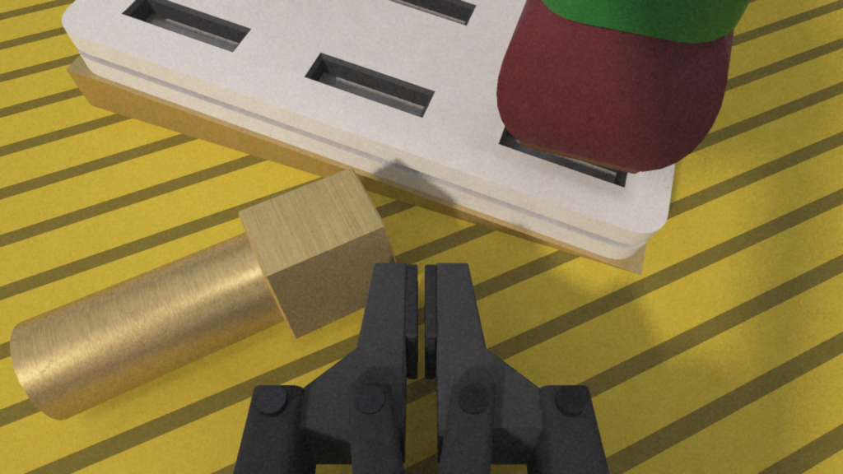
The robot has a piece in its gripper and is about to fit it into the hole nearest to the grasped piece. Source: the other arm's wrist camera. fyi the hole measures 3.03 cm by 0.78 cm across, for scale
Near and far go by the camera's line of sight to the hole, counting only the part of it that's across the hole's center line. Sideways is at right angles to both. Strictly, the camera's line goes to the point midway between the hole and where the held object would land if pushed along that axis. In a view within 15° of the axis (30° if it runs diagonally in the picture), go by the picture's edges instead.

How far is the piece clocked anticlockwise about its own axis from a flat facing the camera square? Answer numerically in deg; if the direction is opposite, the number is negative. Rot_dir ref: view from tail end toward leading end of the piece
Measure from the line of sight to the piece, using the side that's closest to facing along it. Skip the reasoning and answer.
3.2
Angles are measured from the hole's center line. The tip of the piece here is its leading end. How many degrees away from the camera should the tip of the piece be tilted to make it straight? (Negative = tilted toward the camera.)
-5.3°
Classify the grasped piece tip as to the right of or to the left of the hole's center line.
Right
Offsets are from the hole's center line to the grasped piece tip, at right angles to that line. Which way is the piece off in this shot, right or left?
It's off to the right.
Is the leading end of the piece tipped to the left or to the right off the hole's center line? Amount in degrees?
7.1° right
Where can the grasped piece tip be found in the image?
(579, 150)
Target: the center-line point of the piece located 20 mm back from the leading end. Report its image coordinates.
(600, 92)
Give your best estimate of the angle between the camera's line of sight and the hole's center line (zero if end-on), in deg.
43.0
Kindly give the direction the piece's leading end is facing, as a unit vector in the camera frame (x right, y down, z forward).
[0.05, 0.46, 0.89]
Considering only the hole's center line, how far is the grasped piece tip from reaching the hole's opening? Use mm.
2.2 mm
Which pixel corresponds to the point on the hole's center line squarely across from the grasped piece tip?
(568, 145)
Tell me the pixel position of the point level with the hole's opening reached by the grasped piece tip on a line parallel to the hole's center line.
(576, 156)
